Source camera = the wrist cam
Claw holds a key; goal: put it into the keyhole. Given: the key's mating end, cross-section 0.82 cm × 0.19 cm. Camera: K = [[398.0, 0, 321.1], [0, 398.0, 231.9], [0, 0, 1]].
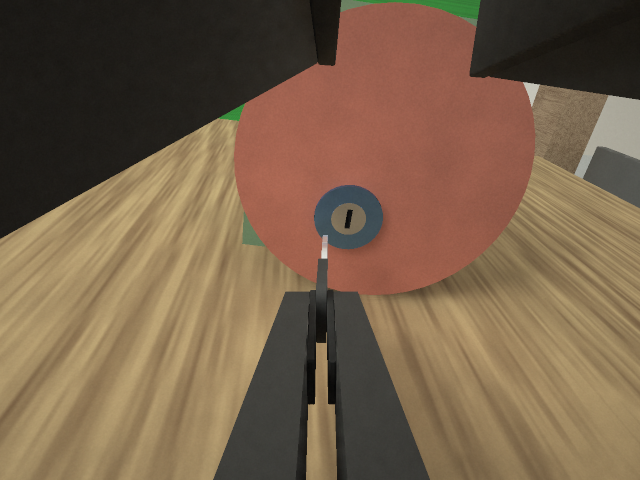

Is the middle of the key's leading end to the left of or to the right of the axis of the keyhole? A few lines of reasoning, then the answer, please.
Leading end at [325, 237], keyhole at [348, 219]
Gap along the axis ≈ 10.5 mm
Pushed straight in, it lands at [325, 225]
Its miss has a component of 23.7 px left
Scale that way ≈ 2.44 px/mm
Offset = 23.7 / 2.44 = 9.7 mm
=> left
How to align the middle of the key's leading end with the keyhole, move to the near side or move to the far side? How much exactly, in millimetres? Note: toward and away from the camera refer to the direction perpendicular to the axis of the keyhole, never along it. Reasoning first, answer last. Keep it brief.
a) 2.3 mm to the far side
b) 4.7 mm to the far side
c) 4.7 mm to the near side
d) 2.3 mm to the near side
Leading end at [325, 237], keyhole at [348, 219]
Gap along the axis ≈ 10.5 mm
Pushed straight in, it lands at [325, 225]
Its miss has a component of 5.1 px to the far side
Scale that way ≈ 2.2 px/mm
Offset = 5.1 / 2.2 = 2.3 mm
=> d
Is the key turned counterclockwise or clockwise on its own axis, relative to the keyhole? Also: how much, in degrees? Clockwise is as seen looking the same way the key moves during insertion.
8° counterclockwise
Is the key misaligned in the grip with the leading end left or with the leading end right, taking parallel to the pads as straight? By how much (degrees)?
2° right
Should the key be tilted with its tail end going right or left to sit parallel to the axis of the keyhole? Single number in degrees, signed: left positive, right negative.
-2
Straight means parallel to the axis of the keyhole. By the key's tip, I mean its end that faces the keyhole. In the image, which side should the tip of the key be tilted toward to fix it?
Left
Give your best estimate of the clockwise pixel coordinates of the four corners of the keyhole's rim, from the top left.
[347, 209], [352, 209], [349, 228], [344, 228]
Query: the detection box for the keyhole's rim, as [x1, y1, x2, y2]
[344, 209, 352, 228]
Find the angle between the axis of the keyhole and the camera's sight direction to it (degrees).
25
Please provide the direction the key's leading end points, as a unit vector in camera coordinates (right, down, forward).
[0.03, -0.45, 0.89]
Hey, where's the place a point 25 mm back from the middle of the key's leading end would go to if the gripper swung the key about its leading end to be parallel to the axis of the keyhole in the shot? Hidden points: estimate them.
[325, 272]
